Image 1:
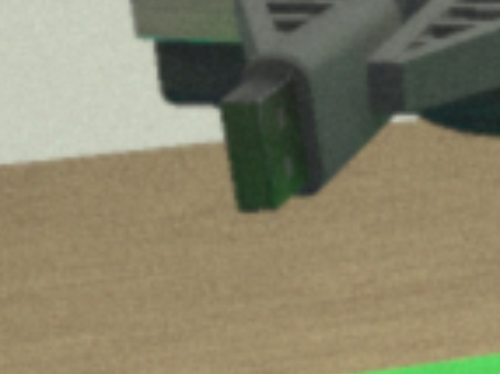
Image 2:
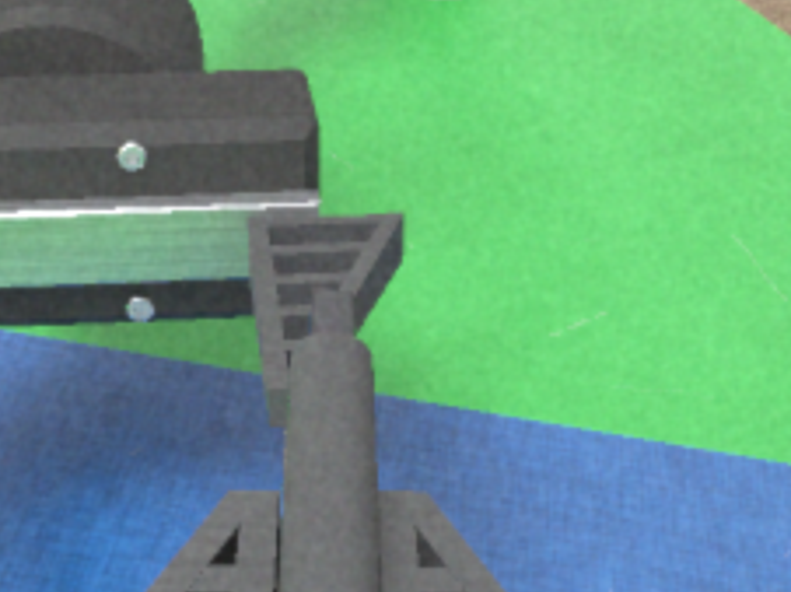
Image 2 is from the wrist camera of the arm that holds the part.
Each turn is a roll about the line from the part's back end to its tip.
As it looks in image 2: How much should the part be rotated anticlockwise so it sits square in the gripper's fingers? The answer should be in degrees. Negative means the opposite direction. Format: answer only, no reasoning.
4
